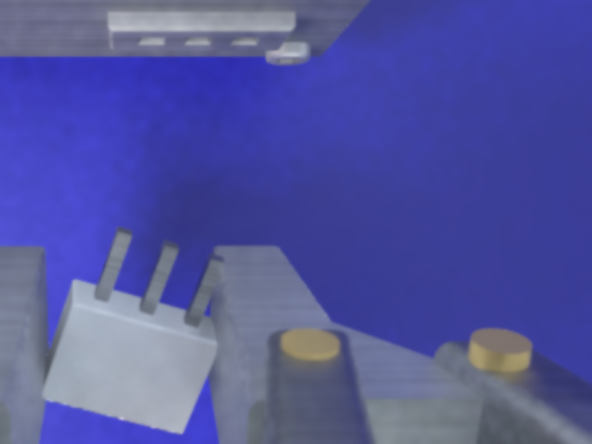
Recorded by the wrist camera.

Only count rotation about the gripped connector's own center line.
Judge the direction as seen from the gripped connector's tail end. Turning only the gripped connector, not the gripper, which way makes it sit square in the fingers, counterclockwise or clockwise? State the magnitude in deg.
counterclockwise, 2 degrees
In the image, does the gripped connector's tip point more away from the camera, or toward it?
toward
